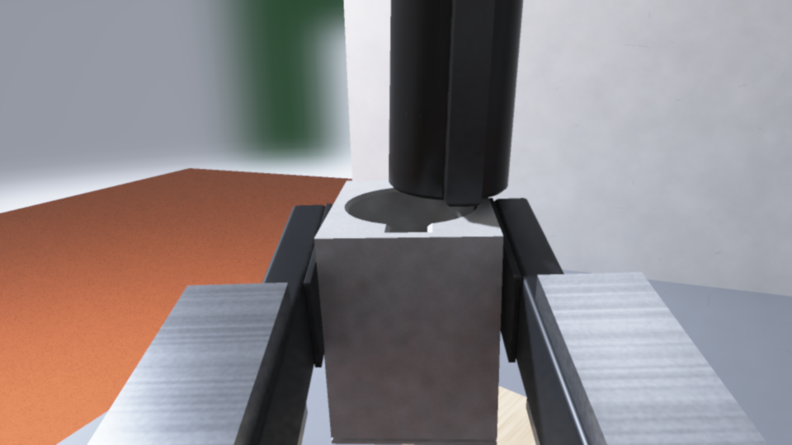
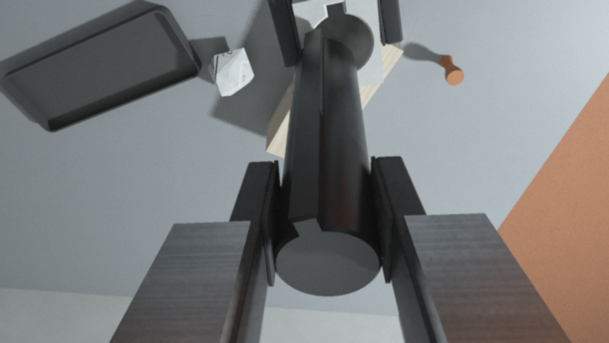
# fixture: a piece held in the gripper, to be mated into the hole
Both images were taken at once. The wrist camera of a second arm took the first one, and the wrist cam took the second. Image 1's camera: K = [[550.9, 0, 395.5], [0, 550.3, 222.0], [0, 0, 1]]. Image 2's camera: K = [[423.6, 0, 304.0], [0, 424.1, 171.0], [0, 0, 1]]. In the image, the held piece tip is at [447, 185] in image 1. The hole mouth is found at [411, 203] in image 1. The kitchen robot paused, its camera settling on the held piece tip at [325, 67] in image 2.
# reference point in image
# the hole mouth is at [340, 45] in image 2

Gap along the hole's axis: 2.4 mm
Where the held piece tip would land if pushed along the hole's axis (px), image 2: [325, 65]
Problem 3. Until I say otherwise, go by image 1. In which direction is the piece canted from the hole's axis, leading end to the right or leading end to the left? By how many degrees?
Left, 3°
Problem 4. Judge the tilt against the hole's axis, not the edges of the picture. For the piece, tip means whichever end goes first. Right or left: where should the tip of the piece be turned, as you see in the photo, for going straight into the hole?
right
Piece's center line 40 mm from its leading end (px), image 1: [454, 30]
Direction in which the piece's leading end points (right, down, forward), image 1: [-0.02, 0.95, 0.32]
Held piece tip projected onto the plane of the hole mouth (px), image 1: [447, 193]
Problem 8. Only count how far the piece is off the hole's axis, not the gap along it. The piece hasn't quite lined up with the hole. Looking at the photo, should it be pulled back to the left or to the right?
It should be pulled back to the left.
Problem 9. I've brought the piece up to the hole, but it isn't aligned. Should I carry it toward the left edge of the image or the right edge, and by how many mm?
The left edge, 9.8 mm
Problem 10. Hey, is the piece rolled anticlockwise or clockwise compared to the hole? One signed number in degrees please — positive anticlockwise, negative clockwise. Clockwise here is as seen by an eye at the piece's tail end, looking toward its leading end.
8
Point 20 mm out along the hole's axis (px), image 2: [344, 62]
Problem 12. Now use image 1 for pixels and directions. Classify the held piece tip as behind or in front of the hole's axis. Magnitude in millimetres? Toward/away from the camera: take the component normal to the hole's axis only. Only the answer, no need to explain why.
Behind, 9.2 mm
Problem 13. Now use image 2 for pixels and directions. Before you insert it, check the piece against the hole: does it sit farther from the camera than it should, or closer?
Farther
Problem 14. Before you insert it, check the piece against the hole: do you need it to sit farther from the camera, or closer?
Closer
